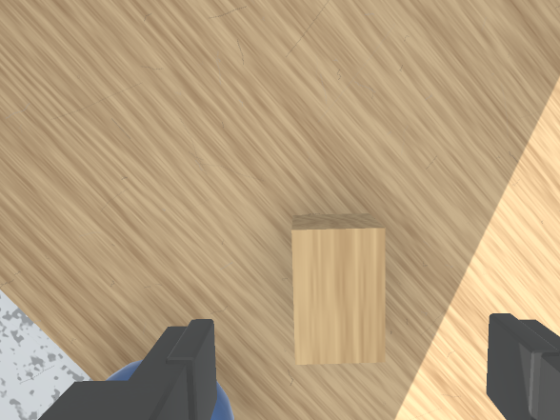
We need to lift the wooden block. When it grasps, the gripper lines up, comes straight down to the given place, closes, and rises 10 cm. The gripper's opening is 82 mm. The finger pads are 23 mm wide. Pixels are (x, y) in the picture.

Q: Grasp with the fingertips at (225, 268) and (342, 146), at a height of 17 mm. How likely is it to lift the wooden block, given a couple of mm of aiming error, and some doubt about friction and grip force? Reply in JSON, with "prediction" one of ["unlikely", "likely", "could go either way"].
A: {"prediction": "unlikely"}
